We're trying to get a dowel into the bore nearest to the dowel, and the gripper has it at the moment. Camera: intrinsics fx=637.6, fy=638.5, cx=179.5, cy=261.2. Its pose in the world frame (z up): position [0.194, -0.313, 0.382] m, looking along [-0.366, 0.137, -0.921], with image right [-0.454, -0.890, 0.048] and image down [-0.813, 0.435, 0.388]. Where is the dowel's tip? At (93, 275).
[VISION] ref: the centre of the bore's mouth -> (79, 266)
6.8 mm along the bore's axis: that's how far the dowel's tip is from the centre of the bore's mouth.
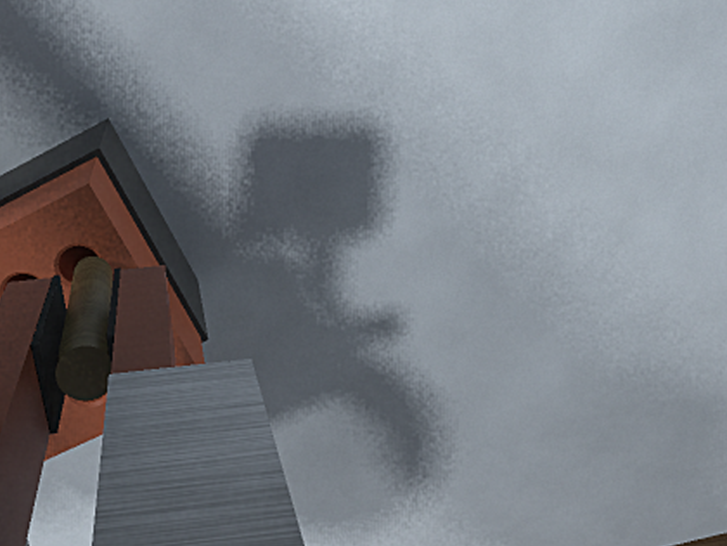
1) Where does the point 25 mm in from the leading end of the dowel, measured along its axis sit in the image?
(91, 305)
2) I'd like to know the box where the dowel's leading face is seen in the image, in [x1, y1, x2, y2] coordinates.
[73, 256, 112, 293]
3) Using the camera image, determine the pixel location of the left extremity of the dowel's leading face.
(74, 271)
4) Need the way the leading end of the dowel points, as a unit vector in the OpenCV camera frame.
[-0.11, -0.25, 0.96]
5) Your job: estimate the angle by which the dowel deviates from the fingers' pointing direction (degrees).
8.9
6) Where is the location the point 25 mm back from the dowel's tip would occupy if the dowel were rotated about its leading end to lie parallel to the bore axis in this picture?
(84, 319)
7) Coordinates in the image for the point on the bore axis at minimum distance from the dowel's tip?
(76, 276)
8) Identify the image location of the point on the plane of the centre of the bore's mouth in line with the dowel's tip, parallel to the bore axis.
(95, 264)
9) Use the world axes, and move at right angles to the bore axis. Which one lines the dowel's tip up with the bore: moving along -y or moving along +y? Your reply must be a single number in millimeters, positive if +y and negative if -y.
4.1
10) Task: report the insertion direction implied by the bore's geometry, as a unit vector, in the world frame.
[0.00, 0.00, -1.00]
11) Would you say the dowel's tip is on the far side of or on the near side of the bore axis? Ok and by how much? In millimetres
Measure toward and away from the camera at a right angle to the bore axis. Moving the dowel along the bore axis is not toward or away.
1.5 mm to the near side
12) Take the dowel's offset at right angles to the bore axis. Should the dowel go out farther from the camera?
Yes
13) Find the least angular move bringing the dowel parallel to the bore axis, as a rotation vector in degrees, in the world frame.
[-7, -6, 0]
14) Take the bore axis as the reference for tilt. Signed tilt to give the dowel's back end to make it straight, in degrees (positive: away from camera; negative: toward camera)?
+8.8°
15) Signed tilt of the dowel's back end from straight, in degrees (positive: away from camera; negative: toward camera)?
-8.8°
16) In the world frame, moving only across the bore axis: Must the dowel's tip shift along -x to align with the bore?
no
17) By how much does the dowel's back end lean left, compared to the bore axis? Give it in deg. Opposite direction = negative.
-1.5
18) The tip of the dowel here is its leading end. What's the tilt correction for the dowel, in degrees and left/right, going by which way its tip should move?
1.5° right
